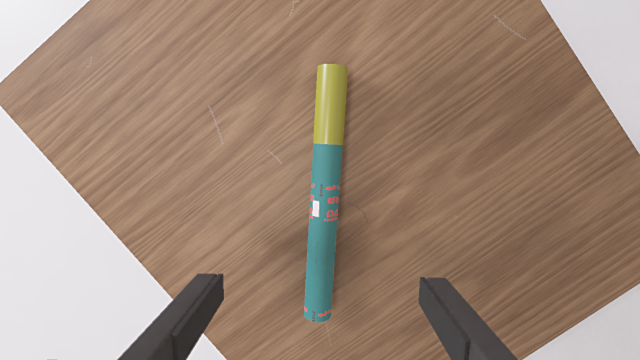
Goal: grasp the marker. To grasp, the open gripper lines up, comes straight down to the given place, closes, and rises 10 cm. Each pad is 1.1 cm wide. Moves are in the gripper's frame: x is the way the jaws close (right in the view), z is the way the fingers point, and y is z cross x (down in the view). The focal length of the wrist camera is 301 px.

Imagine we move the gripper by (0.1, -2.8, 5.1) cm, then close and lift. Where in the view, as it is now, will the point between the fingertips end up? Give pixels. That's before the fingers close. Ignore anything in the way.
(323, 196)

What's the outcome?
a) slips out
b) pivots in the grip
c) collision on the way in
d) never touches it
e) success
e
